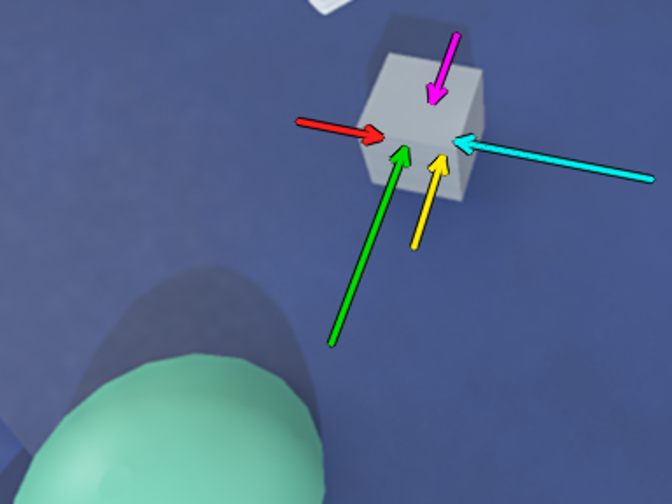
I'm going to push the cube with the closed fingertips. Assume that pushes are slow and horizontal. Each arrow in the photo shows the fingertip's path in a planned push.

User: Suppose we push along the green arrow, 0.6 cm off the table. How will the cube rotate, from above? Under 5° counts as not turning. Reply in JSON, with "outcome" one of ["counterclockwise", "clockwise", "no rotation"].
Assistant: {"outcome": "clockwise"}
